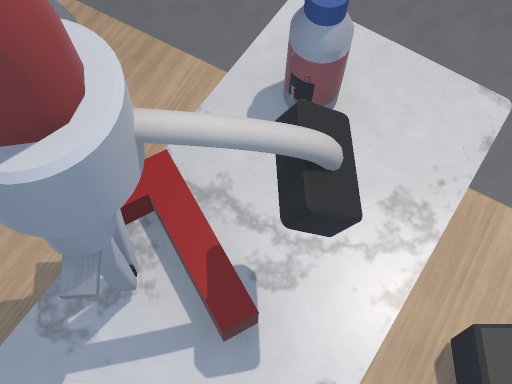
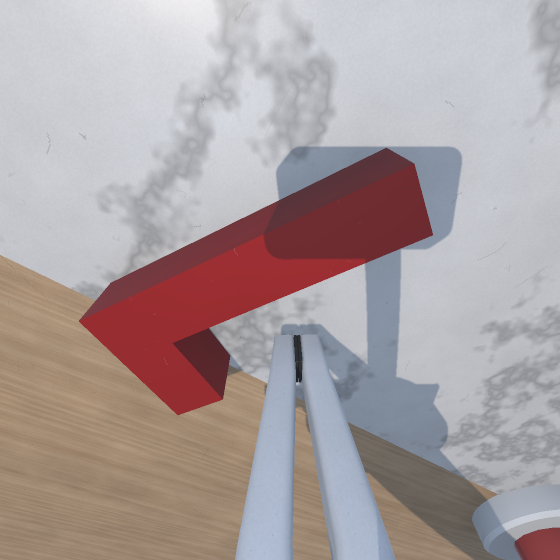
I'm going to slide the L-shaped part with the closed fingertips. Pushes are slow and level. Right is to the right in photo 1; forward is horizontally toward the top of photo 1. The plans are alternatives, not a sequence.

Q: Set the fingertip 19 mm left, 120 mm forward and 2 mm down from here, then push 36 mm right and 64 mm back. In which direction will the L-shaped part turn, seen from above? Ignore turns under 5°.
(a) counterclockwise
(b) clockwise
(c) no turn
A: c

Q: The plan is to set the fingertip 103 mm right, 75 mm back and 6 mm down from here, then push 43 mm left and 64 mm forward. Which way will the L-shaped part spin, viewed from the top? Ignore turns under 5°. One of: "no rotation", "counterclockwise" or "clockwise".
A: no rotation

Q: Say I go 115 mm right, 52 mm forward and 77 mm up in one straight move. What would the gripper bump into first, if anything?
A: Nothing

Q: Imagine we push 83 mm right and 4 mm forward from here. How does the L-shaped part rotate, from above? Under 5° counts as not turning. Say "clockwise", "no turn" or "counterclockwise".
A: counterclockwise

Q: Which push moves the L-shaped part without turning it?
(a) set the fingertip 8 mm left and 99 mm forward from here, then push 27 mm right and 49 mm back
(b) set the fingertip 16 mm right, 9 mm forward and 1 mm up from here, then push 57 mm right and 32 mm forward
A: (a)

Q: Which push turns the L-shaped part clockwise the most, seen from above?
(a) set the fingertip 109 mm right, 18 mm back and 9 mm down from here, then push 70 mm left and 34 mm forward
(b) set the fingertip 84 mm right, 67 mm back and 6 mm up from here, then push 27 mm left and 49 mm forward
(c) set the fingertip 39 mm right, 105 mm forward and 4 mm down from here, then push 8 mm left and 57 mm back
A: (a)

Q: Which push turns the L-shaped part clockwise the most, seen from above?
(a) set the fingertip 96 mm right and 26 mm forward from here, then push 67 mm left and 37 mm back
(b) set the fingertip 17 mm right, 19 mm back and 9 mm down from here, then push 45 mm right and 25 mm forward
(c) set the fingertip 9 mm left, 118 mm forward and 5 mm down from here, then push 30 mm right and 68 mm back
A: (a)

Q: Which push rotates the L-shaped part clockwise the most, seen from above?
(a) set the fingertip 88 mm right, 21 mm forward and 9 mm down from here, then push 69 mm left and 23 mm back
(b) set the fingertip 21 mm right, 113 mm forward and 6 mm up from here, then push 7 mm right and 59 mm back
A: (a)
